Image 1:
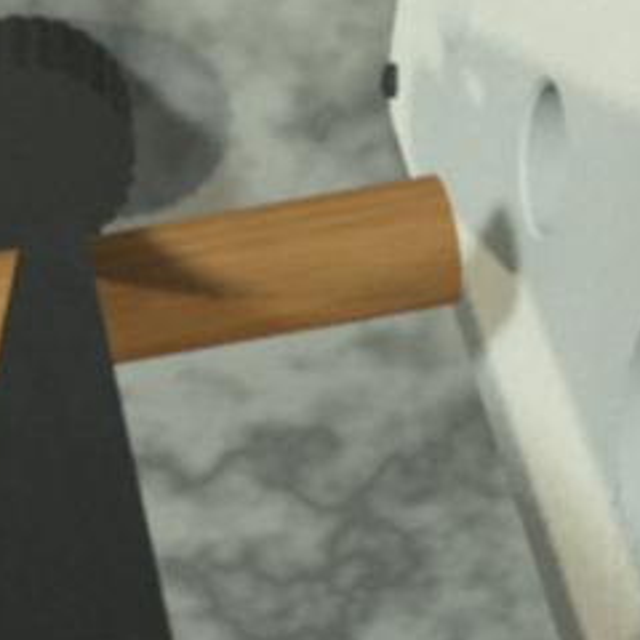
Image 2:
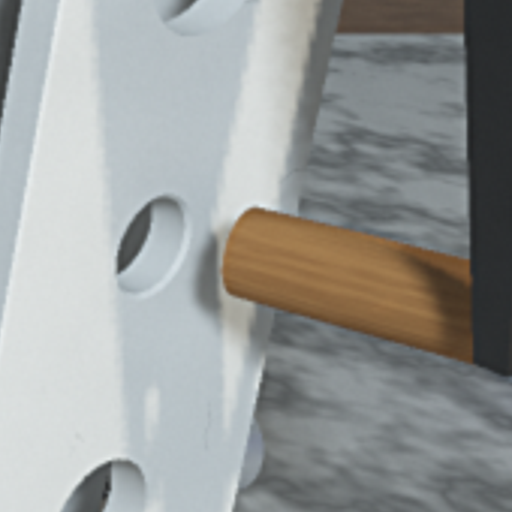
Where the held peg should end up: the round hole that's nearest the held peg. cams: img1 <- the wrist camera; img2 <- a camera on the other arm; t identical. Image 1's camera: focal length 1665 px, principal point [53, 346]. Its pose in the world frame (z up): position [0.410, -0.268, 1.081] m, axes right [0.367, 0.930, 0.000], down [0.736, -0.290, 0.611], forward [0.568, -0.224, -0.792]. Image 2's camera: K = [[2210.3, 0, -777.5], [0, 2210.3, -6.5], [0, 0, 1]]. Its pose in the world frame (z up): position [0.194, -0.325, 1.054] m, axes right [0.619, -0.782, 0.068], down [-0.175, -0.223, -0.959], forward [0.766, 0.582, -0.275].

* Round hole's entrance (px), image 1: [541, 159]
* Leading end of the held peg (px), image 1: [444, 239]
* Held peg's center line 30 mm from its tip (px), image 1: [140, 293]
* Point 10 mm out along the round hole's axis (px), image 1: [436, 159]
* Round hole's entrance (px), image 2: [153, 247]
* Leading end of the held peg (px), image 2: [245, 251]
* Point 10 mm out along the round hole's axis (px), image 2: [216, 273]
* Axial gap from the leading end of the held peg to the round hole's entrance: 8.3 mm
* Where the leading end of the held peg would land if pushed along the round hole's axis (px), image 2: [193, 230]
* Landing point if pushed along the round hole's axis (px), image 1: [529, 239]

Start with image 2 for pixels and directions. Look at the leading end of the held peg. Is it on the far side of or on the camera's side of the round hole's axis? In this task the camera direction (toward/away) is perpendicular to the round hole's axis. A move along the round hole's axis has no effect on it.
Far side

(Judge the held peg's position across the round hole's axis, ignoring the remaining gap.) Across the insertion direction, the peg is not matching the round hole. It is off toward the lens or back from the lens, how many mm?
Back from the lens, 7.1 mm.

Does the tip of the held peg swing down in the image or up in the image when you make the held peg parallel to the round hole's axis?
Up

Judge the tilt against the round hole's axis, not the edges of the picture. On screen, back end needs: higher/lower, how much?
Lower, 8°

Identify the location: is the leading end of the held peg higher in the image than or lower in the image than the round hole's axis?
Higher

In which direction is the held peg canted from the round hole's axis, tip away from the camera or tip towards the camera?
Towards

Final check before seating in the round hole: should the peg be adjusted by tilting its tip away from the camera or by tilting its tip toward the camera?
It should be adjusted by tilting its tip 7° away from the camera.
